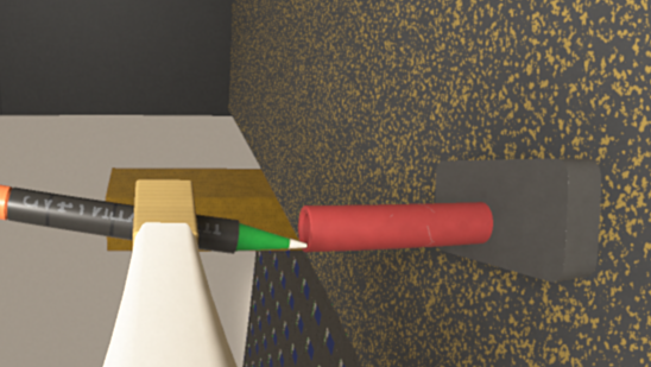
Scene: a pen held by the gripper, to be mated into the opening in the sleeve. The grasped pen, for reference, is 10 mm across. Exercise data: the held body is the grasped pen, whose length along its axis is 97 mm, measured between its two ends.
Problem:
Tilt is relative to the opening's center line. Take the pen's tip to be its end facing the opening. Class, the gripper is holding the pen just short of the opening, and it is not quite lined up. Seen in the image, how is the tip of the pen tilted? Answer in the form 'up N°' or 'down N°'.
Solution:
down 8°
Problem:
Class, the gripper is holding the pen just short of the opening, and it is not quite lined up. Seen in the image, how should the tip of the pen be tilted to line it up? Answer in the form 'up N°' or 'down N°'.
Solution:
up 8°
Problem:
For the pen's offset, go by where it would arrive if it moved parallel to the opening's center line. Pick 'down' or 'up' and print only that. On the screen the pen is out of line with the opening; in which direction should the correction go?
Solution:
up
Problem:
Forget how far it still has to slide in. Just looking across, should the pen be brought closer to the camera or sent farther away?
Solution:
farther away
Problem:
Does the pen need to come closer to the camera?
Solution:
No.
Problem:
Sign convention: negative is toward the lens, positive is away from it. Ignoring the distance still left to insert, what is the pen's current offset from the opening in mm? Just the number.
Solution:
-23.0
